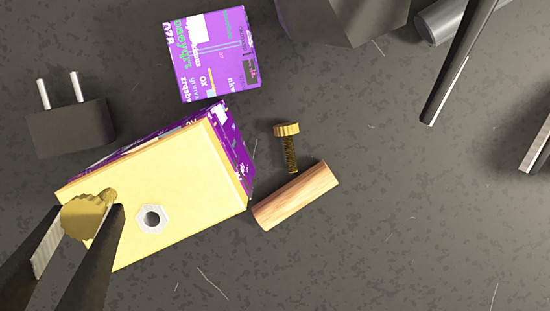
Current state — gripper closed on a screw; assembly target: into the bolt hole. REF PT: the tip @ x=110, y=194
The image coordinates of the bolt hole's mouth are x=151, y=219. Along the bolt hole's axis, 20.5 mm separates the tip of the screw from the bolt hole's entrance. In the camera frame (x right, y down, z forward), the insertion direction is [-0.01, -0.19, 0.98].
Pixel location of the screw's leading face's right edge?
x=117, y=194
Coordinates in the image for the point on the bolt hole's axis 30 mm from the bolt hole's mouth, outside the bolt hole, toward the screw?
x=132, y=245
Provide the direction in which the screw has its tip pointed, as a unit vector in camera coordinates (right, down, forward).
[0.00, -0.21, 0.98]
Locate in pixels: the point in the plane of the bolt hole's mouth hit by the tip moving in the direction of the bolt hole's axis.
x=125, y=181
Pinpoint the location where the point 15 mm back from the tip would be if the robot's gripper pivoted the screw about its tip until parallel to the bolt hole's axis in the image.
x=96, y=206
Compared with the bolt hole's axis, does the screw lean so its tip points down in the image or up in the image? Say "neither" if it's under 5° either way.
neither
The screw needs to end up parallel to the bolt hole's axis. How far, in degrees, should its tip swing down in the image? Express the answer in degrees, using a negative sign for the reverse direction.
1
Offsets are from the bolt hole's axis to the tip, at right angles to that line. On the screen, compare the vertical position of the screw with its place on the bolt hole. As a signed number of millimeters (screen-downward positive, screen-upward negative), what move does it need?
+16 mm
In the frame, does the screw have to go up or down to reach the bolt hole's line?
It has to go down in the frame.
